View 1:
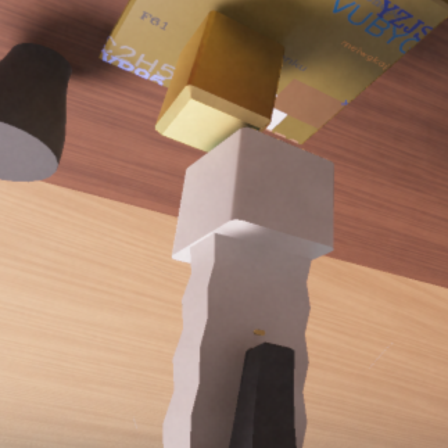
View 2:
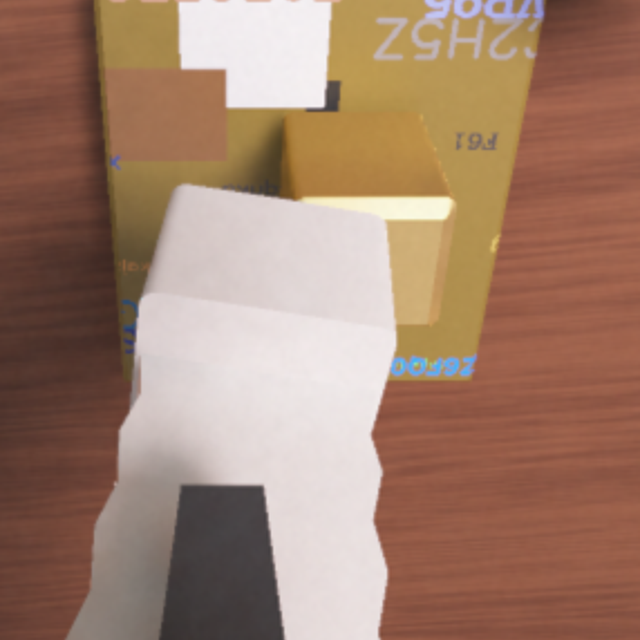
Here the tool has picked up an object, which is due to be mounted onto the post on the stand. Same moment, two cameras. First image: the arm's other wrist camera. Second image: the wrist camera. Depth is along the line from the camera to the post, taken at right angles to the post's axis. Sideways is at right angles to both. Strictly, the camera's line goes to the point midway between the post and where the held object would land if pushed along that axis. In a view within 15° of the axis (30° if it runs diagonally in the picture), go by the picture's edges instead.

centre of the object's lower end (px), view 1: [261, 166]
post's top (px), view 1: [211, 131]
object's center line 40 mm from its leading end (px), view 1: [246, 334]
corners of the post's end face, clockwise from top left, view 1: [190, 97], [262, 128], [229, 161], [160, 134]
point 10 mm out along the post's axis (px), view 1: [201, 166]
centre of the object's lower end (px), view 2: [264, 285]
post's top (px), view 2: [370, 273]
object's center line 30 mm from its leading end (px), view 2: [246, 457]
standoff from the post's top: 3.5 mm
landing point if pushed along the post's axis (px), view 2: [263, 269]
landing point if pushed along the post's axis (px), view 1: [263, 154]
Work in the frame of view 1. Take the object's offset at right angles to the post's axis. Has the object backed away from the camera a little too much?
Yes
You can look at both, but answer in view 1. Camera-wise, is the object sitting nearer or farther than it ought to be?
farther
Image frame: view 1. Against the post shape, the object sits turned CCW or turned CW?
CW
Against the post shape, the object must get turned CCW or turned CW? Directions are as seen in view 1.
CCW
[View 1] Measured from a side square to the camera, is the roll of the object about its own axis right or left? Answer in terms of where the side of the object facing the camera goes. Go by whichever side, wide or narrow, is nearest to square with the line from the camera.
right
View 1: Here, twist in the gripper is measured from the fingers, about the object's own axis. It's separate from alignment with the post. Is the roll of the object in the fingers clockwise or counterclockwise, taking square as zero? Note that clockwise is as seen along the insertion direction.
clockwise
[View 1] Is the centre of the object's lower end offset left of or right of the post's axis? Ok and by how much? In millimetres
right, 13.1 mm
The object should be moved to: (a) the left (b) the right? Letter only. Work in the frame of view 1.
a
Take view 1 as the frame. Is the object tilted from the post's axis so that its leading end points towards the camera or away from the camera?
towards
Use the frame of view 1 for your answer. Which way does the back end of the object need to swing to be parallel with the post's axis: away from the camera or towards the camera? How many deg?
towards, 3 degrees
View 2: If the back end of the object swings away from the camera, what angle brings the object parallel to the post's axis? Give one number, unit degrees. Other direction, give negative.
+2
